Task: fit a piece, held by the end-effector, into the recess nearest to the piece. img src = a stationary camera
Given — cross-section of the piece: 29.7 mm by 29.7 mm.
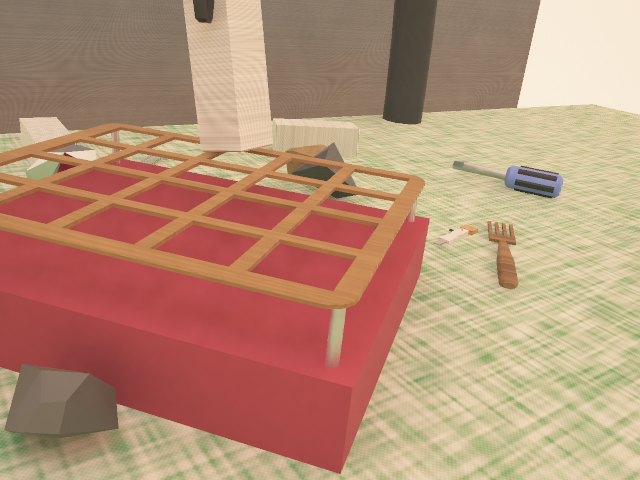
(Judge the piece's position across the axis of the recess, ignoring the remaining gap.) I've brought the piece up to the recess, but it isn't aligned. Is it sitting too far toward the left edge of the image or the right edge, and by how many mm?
The left edge, 4 mm
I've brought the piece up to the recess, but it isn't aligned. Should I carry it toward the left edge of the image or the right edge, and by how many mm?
The right edge, 4 mm
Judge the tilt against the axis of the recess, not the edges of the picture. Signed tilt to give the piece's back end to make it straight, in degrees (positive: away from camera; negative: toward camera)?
-8°
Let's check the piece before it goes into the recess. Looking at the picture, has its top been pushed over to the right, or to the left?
Left
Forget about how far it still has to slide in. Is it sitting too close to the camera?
No
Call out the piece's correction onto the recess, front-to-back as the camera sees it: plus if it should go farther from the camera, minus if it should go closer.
-5 mm
